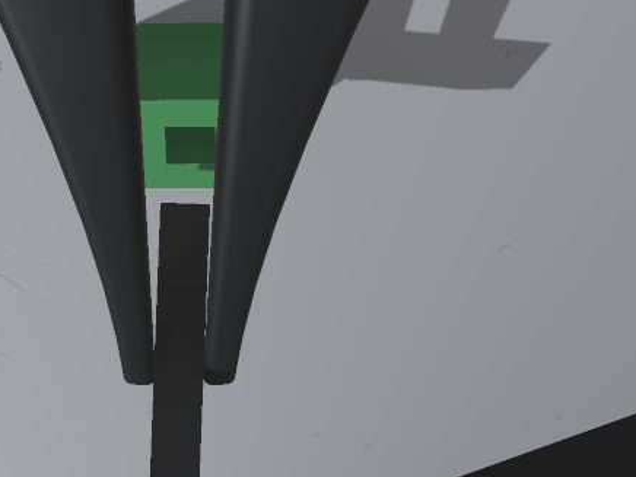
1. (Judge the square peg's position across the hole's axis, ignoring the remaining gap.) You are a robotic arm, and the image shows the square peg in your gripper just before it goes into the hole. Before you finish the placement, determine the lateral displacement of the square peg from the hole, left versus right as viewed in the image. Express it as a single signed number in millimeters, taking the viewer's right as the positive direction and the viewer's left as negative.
-1 mm
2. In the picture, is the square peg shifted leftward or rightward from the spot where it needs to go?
It's shifted leftward.
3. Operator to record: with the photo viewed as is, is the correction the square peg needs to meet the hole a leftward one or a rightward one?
Rightward
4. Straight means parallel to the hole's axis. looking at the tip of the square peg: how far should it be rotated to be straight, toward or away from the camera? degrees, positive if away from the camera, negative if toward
+23°
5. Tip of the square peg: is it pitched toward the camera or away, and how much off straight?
Toward, 23°
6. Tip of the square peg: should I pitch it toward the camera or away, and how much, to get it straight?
Away, 23°
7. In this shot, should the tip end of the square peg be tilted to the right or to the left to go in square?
It should be tilted to the left.
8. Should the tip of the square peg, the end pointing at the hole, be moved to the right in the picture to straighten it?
No
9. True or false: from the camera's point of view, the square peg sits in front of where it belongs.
False
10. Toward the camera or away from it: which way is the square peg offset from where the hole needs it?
Away
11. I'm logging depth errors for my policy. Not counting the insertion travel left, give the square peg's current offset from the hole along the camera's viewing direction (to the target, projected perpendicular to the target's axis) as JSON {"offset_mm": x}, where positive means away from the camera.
{"offset_mm": 6}
